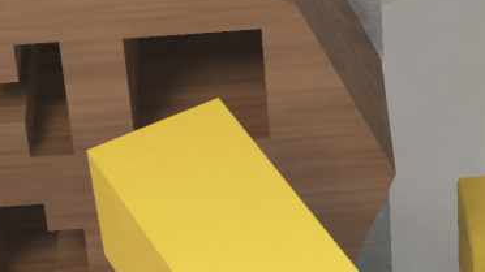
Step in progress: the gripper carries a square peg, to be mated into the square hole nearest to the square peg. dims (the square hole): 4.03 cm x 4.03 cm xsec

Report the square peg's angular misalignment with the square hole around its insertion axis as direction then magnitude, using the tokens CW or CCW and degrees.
CCW 2
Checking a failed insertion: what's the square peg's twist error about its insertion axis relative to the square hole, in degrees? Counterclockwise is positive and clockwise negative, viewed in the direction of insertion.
2°
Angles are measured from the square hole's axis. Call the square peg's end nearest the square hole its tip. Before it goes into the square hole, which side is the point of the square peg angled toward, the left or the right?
It's angled toward the left.
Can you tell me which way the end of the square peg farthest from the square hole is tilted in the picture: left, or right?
Right
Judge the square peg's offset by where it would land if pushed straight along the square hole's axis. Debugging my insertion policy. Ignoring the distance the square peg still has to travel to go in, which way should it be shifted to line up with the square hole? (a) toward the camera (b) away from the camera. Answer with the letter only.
a
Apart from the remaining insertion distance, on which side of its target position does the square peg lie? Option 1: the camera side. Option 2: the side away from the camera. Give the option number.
2
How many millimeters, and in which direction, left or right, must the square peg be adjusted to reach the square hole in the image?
11 mm, right
